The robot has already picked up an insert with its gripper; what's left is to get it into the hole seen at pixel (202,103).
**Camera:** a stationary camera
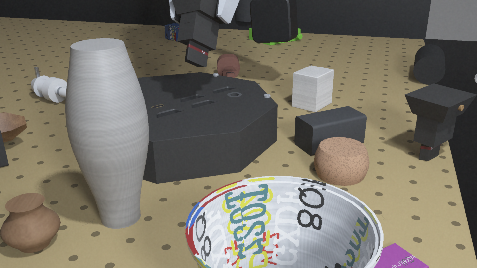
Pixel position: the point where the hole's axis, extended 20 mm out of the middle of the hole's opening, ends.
(201, 78)
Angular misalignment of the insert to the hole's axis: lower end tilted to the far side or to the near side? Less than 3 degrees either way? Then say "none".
Near side
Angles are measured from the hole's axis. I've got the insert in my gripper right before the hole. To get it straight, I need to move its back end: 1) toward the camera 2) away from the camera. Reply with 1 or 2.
1
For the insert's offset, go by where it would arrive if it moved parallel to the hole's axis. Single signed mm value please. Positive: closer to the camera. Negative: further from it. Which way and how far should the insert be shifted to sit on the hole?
-3.7
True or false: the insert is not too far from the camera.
True
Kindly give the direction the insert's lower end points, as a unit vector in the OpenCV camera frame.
[-0.13, 0.98, -0.14]
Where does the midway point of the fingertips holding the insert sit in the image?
(200, 21)
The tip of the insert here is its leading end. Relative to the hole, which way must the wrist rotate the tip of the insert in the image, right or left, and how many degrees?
Right, 11 degrees
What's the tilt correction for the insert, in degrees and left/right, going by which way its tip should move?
11° right
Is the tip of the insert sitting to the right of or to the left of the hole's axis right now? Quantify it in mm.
5.1 mm left
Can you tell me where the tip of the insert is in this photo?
(194, 63)
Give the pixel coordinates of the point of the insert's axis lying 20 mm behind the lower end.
(197, 37)
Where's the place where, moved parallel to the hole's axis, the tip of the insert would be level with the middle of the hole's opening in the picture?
(196, 105)
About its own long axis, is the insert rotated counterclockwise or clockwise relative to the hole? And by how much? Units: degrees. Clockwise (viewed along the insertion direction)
12 degrees counterclockwise
